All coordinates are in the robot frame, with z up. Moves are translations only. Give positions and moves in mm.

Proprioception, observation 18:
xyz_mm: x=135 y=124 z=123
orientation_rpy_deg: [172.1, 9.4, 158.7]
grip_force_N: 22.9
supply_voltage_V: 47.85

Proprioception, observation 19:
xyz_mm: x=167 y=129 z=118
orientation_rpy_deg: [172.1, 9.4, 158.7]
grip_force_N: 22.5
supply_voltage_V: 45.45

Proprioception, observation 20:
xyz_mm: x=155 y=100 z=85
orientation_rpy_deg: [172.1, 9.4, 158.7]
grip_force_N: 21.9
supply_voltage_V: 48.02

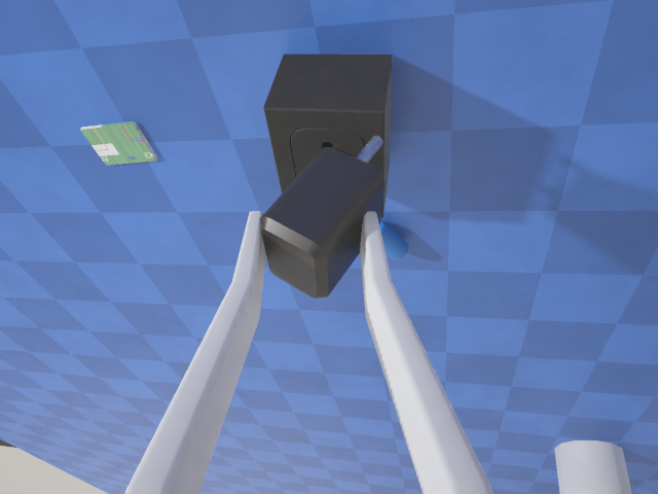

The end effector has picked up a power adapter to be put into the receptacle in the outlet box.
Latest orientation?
[172.1, 9.4, 158.7]
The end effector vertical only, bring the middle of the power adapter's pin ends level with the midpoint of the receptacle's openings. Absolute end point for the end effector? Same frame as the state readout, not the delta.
x=155 y=100 z=81
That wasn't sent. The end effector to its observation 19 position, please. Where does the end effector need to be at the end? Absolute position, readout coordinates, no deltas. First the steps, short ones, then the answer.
Now at x=155 y=100 z=85
Move by x=12 y=29 z=33
x: 155 + 12 = 167
y: 100 + 29 = 129
z: 85 + 33 = 118
Final answer: x=167 y=129 z=118
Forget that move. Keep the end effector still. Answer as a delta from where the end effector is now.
x=0 y=0 z=0
